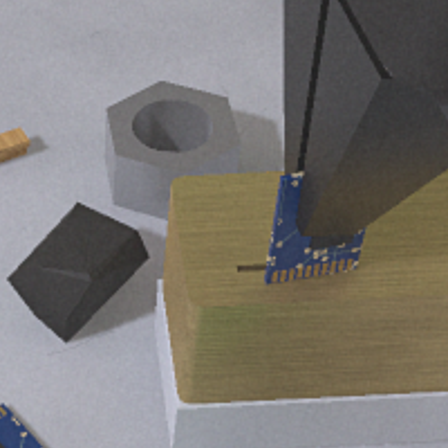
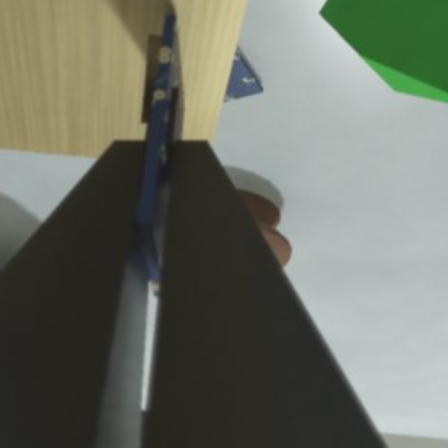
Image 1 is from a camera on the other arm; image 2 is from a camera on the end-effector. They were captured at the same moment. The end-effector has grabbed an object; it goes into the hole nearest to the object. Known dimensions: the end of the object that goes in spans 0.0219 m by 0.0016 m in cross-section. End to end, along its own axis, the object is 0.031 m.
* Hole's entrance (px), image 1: [284, 266]
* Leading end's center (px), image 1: [310, 275]
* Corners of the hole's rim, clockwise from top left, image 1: [236, 265], [330, 261], [332, 266], [237, 271]
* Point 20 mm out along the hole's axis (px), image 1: [297, 202]
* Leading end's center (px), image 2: [176, 64]
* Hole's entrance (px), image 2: [150, 83]
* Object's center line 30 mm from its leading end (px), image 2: [153, 254]
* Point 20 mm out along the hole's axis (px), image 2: [137, 198]
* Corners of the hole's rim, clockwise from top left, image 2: [148, 34], [162, 35], [152, 124], [140, 123]
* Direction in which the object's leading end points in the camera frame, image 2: [0.05, -0.82, 0.58]
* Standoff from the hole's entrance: 0.3 mm
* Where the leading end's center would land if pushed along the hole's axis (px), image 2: [176, 63]
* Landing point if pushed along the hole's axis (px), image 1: [309, 275]
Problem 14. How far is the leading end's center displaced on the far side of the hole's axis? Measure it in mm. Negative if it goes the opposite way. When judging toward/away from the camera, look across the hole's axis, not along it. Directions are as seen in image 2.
-5.4
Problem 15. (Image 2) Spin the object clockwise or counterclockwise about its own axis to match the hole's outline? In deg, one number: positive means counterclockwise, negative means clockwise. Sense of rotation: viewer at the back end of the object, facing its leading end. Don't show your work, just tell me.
-9
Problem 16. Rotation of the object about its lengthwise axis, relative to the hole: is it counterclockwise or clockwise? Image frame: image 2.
Counterclockwise
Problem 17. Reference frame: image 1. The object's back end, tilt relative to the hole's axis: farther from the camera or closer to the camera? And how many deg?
Farther, 1 degree
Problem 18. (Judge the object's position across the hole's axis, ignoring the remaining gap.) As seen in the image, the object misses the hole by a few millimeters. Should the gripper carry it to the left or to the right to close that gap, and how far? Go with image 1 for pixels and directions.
To the left, 6.2 mm
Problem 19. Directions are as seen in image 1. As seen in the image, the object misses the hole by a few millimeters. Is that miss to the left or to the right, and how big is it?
To the right, 6.2 mm
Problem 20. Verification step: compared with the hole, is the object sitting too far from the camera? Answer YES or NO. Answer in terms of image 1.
NO
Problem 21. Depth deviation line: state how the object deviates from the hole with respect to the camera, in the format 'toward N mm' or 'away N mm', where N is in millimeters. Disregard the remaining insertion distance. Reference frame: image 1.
toward 1.6 mm
